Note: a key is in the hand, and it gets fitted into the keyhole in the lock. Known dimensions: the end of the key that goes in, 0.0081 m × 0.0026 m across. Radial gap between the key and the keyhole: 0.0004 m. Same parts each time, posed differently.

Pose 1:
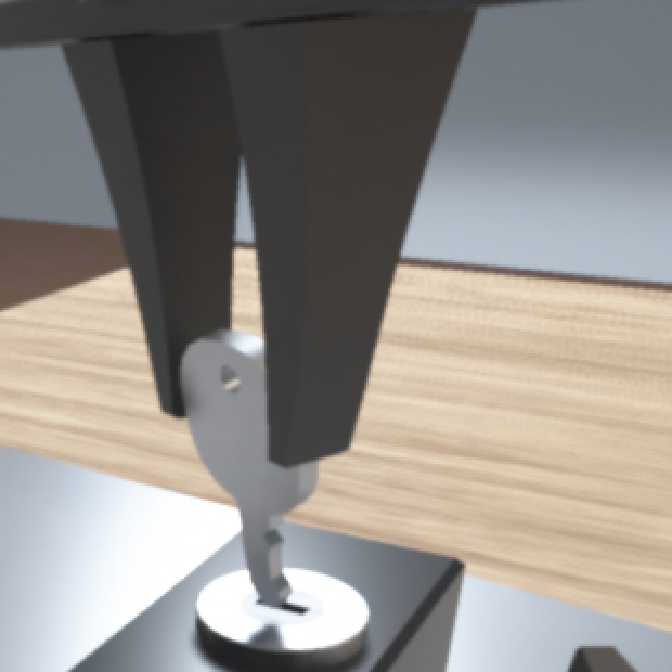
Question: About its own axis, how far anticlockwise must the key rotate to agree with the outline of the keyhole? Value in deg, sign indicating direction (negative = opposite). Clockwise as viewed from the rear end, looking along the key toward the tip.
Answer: 26

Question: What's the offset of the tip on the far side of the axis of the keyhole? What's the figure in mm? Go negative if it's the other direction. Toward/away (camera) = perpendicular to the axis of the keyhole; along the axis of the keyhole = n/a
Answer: -3.7

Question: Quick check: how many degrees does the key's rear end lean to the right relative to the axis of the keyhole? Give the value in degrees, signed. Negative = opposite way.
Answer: -10

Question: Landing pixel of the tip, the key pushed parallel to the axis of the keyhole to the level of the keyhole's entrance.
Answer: (273, 616)

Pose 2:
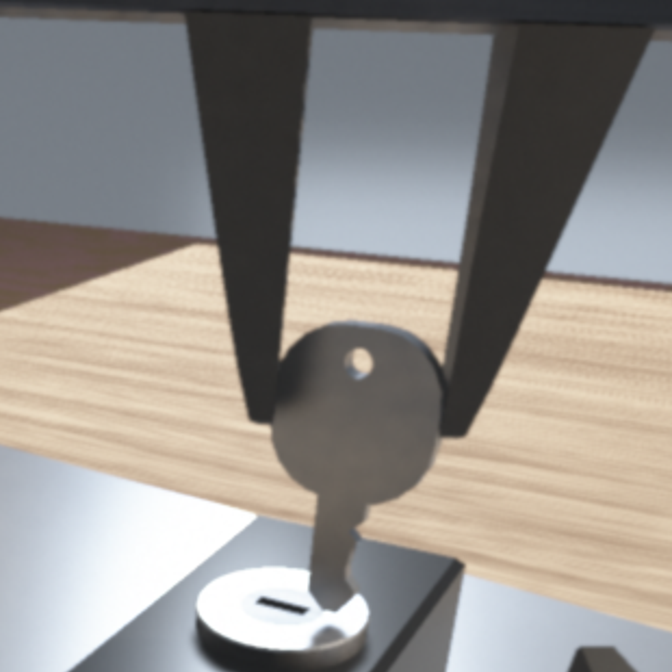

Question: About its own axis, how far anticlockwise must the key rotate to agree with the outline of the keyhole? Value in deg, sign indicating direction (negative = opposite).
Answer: 0

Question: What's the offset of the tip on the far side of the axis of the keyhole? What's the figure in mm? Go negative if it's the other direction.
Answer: -3.2

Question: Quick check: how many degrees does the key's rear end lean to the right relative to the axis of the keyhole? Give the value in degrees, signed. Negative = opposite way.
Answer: 1

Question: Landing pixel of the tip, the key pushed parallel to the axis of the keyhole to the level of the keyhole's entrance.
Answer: (330, 619)

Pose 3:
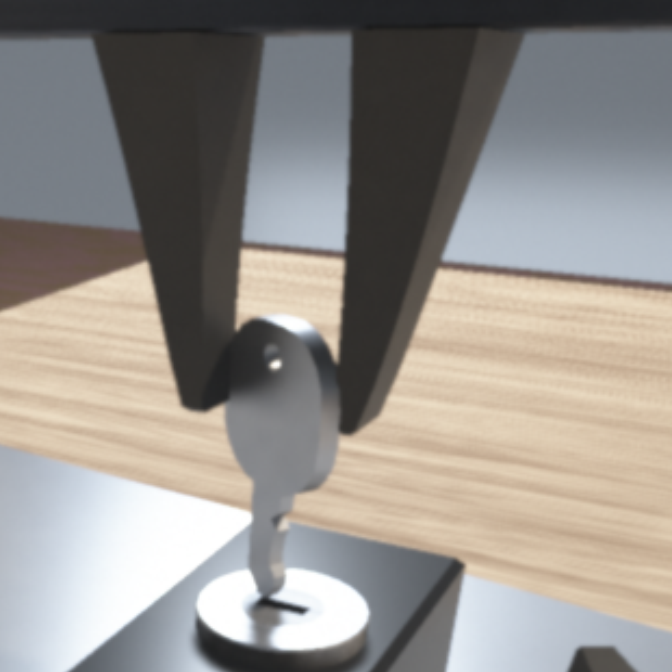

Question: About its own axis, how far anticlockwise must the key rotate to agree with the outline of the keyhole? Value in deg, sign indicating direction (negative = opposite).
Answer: 31

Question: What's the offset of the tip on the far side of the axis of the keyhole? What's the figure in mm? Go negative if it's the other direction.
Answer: 2.7

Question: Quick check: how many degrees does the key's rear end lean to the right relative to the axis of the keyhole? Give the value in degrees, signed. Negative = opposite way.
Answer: 0

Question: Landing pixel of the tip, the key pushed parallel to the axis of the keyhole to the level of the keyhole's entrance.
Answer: (266, 597)

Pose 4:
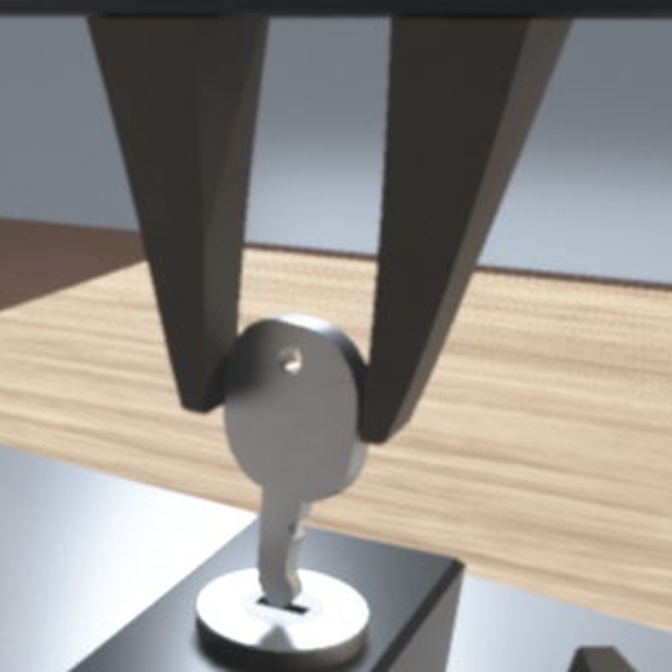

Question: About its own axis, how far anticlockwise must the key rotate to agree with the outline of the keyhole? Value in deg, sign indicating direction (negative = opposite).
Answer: 19

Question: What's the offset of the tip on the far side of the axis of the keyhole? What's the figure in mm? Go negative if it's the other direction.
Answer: -4.0

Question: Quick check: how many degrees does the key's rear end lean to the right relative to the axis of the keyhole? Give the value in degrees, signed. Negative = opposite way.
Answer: 0

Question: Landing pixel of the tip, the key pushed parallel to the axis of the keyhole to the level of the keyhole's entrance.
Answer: (278, 617)

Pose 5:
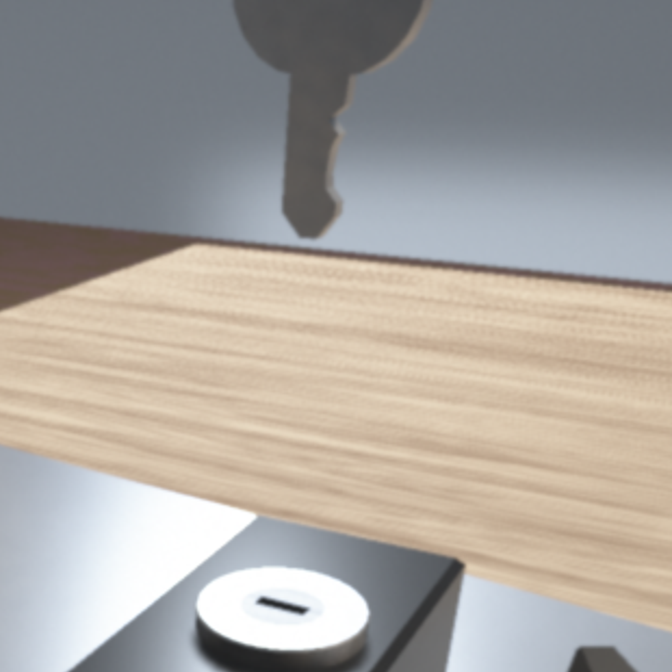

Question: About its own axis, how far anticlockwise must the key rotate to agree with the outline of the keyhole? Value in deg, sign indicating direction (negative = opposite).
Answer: 0

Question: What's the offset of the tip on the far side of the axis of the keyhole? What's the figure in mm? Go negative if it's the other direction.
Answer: 0.0

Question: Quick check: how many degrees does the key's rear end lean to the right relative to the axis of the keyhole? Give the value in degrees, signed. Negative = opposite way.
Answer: 0

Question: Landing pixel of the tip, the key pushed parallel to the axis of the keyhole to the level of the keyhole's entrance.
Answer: (282, 605)

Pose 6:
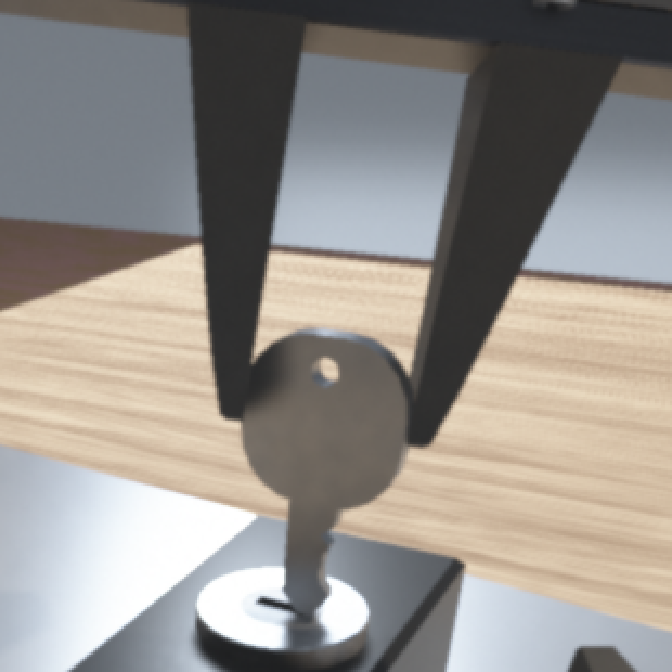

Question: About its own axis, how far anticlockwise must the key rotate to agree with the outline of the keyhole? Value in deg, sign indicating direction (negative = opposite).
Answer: 0

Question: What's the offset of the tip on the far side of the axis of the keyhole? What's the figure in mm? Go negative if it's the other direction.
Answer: -1.7

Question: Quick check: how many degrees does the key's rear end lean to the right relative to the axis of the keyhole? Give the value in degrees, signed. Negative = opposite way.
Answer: 0

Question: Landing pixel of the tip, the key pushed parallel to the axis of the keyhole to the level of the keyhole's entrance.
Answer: (306, 612)

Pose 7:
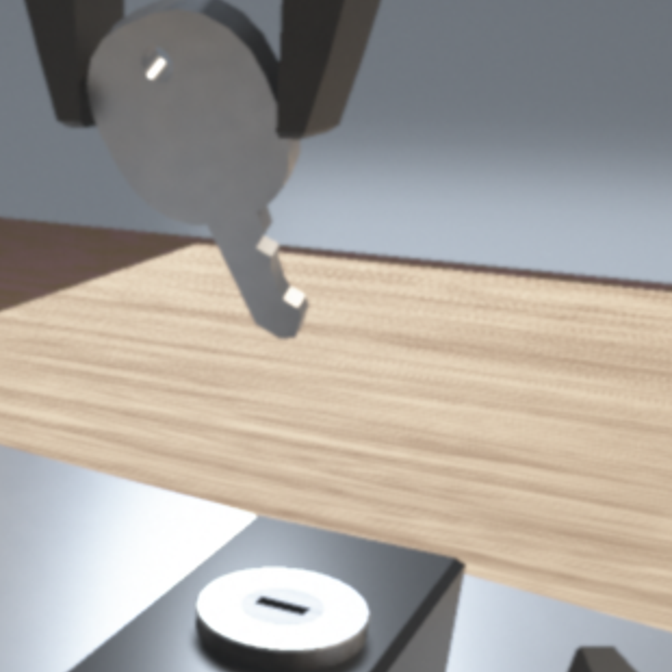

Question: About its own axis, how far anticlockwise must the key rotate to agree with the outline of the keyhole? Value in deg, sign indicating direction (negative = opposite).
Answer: 4

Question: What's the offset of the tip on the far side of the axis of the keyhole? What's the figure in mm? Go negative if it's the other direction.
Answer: -2.2

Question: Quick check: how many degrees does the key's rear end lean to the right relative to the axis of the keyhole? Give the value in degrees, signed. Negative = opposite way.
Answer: -26

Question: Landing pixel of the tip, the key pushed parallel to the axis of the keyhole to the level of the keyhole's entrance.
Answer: (271, 611)

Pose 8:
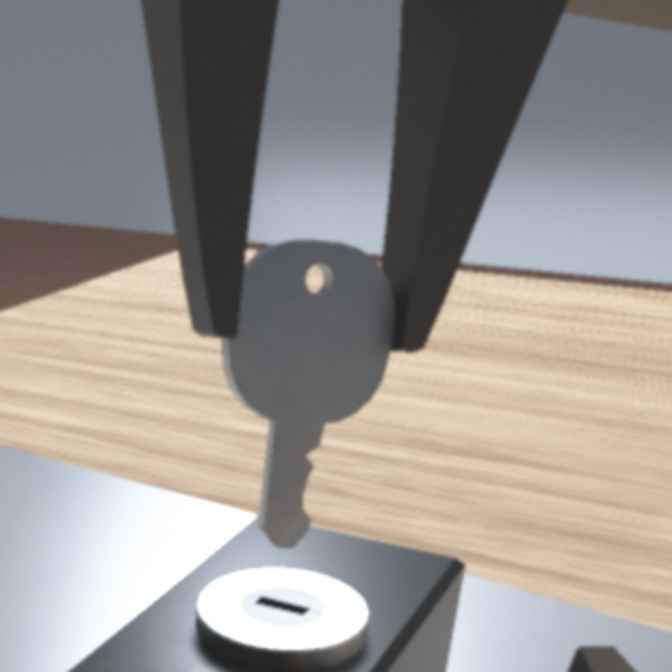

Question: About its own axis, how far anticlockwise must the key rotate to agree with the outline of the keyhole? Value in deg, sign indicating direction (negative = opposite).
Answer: -43

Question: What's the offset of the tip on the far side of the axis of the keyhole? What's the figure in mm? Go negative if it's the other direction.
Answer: -3.0

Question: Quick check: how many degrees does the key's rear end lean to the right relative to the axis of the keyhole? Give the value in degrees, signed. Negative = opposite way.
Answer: 2

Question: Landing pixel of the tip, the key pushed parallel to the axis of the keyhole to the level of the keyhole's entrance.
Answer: (277, 614)
